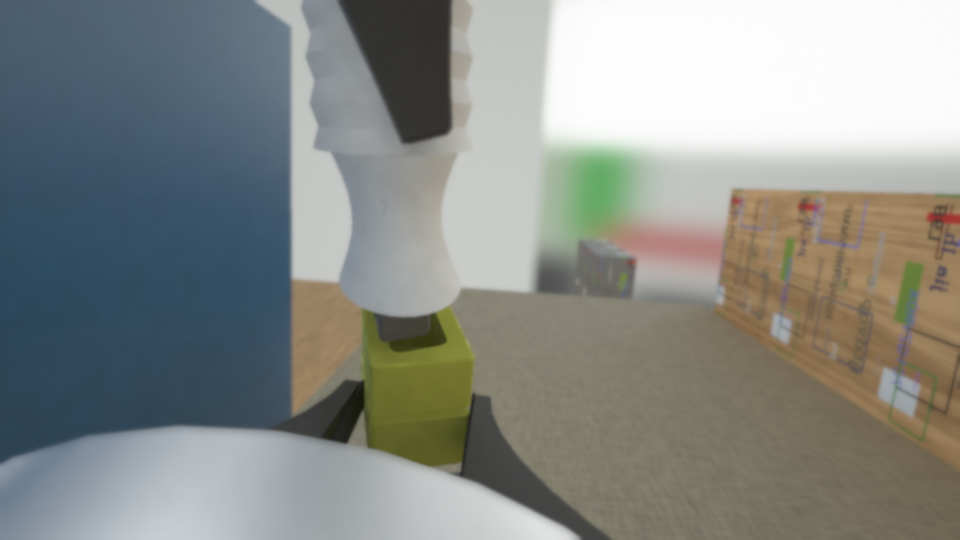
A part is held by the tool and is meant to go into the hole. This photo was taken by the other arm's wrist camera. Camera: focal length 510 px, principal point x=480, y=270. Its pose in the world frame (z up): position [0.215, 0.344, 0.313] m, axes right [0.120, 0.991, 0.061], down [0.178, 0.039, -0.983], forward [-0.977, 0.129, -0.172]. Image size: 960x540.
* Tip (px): x=400, y=322
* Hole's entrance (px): x=413, y=326
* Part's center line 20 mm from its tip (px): x=396, y=214
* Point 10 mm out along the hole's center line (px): x=415, y=276
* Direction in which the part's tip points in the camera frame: [-0.01, 0.96, 0.30]
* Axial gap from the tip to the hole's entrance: 1 mm
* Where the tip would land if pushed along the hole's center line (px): x=400, y=327
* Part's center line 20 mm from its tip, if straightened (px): x=404, y=217
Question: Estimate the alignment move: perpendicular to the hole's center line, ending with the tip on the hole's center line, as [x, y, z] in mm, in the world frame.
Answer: [-0.6, 2.4, 0.1]
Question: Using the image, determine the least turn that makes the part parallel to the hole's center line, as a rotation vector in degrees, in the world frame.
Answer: [-4, 5, 1]
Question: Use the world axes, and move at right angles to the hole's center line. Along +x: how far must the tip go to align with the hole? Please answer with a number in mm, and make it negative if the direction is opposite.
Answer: -1
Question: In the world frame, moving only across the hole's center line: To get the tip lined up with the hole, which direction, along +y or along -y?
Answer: +y
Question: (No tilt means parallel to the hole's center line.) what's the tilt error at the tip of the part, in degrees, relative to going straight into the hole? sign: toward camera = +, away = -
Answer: +5°
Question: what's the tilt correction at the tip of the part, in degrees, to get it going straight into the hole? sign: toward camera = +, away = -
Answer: -5°
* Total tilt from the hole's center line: 7 deg
